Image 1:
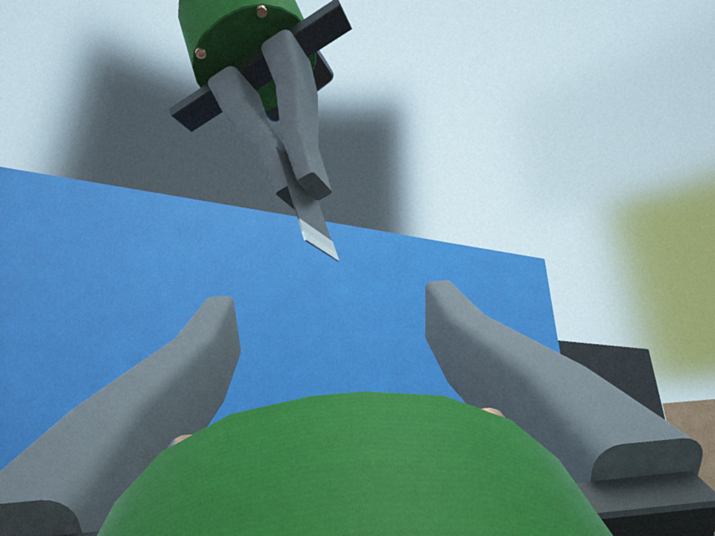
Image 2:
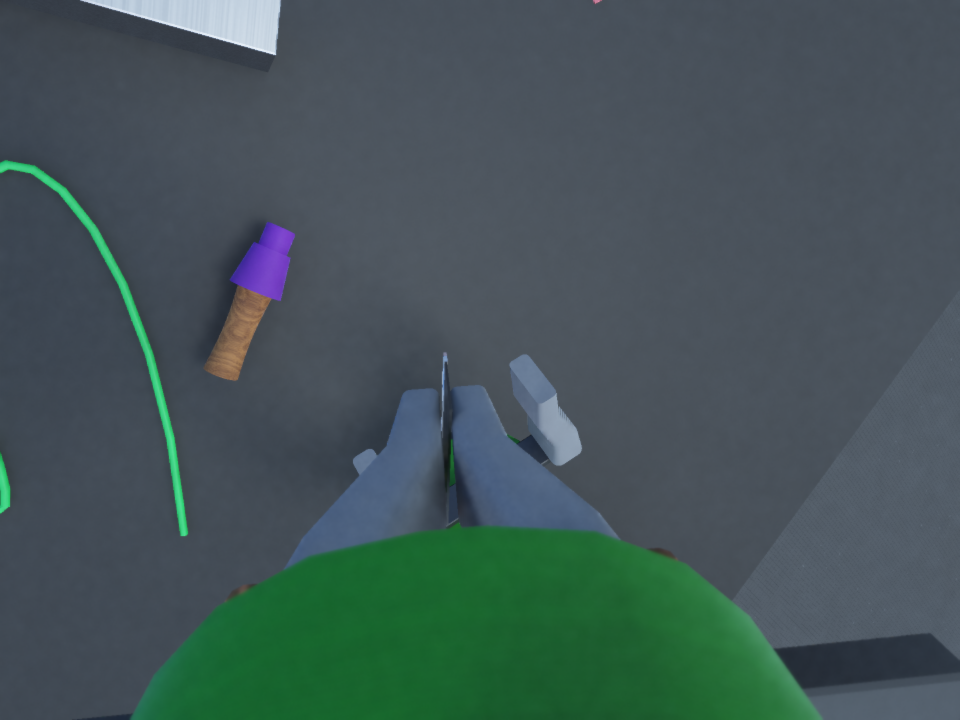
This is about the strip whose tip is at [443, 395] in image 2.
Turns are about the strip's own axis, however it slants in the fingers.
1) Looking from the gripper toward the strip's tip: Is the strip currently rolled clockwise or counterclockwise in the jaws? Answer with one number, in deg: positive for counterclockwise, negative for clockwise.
-5
